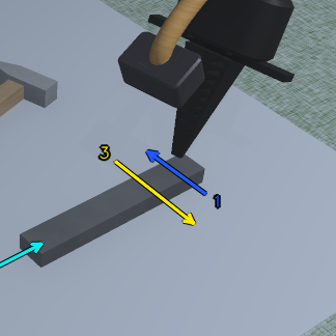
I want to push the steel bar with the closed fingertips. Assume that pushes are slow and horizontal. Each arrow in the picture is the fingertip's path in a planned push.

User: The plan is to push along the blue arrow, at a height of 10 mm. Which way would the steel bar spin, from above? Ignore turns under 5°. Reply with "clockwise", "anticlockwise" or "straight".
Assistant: anticlockwise
